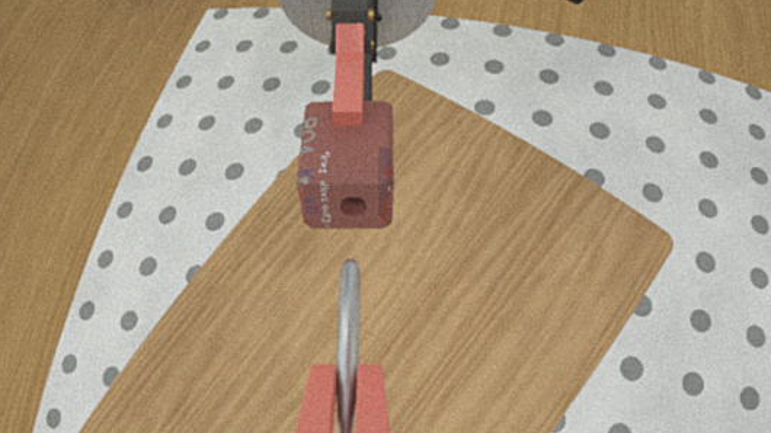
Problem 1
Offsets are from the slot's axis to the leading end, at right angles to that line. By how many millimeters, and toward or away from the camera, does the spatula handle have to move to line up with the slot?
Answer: 2.4 mm away from the camera.
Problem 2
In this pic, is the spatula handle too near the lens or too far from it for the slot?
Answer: Too near
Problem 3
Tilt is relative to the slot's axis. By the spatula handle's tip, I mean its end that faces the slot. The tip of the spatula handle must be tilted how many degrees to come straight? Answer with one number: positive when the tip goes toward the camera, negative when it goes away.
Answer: +2°
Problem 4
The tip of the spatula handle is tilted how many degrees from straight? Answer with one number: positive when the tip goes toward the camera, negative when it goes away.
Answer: -2°
